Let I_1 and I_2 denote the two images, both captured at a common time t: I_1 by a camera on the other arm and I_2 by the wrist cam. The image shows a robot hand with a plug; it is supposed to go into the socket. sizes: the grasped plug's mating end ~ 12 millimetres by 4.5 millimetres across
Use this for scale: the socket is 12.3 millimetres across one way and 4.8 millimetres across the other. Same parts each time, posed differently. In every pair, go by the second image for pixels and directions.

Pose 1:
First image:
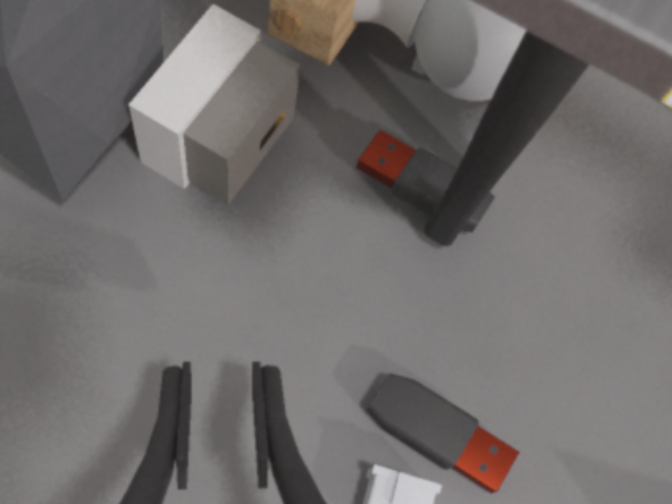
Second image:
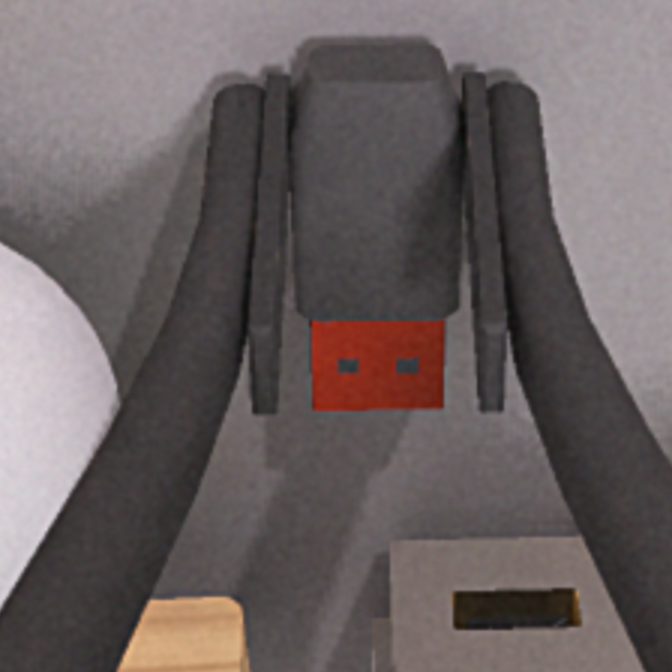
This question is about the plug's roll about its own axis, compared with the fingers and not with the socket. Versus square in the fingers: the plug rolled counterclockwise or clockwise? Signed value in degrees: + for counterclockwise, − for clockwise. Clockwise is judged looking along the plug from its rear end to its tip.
0
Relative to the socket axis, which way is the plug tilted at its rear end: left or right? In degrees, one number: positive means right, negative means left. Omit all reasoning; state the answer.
0
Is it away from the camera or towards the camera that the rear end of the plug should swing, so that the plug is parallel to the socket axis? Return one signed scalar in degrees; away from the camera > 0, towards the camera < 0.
0
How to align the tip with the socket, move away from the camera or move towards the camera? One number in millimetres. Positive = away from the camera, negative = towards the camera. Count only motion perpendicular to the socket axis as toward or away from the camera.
-4
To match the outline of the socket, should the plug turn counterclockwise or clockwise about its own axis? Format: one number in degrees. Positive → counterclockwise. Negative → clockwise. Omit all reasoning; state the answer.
+1

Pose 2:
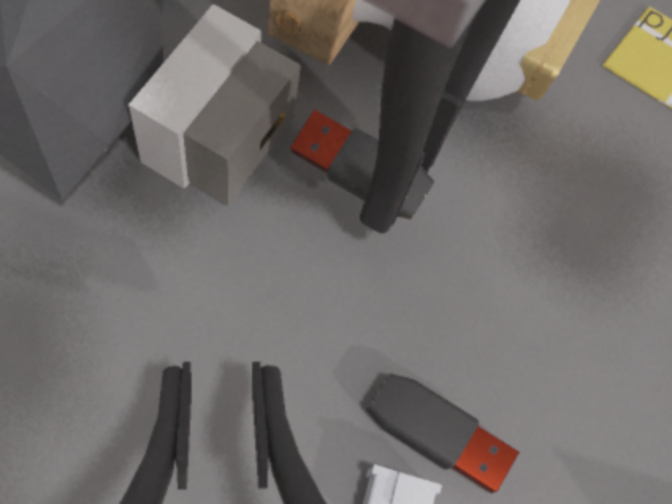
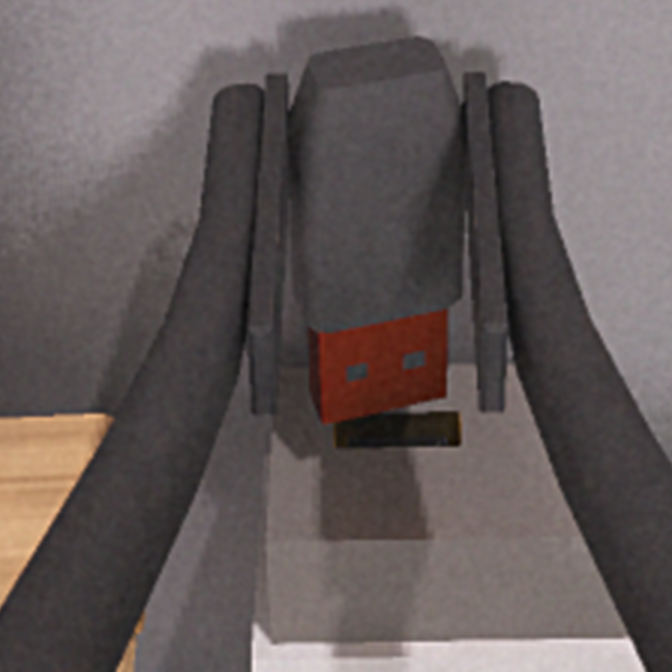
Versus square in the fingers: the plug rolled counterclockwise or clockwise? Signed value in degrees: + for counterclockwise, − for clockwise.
+16
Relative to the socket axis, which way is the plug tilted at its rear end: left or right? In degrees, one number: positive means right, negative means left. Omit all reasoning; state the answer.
0
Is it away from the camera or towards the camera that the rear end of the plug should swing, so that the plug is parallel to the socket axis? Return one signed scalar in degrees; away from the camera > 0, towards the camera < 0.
0
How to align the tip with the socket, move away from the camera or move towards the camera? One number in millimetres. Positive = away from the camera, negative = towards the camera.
+4
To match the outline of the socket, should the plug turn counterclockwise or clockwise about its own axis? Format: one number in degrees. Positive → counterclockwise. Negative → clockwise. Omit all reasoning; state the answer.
-16

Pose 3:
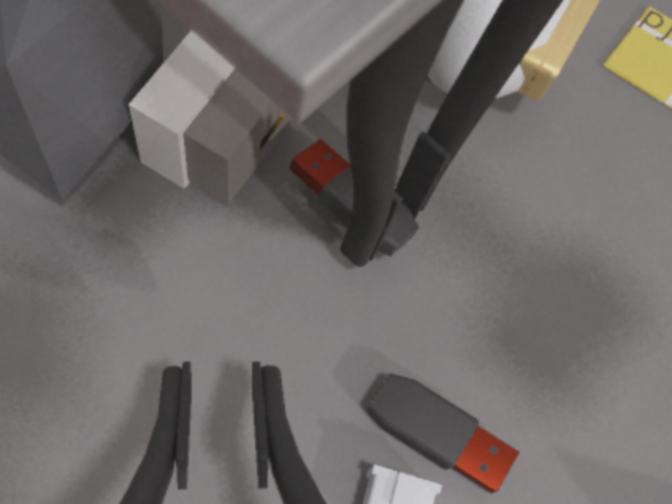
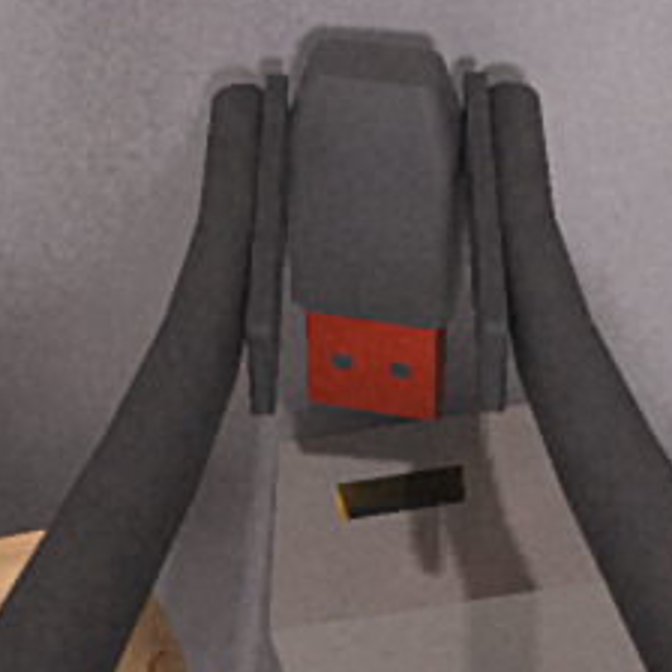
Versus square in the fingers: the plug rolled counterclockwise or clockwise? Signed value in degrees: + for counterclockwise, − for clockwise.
-14
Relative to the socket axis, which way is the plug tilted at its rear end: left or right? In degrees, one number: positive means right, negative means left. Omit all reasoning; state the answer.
+11
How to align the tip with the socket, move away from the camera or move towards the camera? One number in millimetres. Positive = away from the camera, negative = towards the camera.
-2
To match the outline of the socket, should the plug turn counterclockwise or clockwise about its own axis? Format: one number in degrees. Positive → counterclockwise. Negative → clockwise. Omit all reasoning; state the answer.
+14
